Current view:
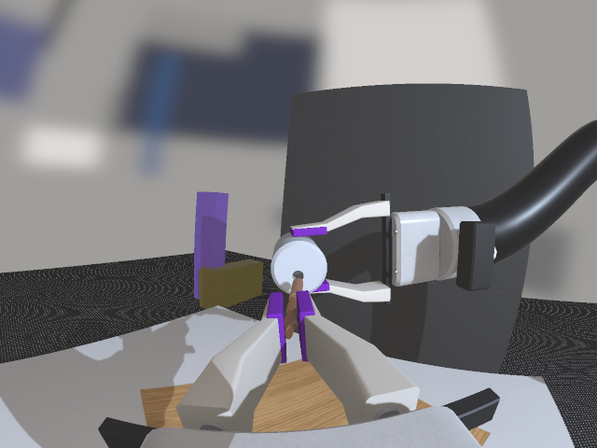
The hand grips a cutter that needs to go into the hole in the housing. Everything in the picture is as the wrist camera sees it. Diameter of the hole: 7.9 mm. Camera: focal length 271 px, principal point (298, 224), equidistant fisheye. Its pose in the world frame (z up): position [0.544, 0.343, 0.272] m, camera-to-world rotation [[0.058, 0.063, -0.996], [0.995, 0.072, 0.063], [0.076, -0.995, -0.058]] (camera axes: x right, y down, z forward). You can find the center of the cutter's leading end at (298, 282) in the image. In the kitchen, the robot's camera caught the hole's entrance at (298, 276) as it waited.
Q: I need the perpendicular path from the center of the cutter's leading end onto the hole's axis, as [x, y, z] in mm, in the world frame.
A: [0.0, 0.6, 1.2]
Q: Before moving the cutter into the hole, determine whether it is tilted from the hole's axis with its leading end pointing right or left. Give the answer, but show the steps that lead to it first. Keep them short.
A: Leading end at (298, 282)
50 mm back along its center line: (292, 314)
If it were straight, that would be at (304, 313)
The difference has a component of 11.5 px left
At about 2.14 px/mm, that's 11.5 / 2.14 = 5.4 mm
Its tail end leans asin(5.4 / 50) = 6° that way, so its leading end points right
Final answer: right
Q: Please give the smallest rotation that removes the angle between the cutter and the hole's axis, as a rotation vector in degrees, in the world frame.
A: [0, -1, 6]
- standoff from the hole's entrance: 11.6 mm
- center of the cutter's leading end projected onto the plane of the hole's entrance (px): (297, 277)
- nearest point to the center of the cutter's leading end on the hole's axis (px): (299, 280)
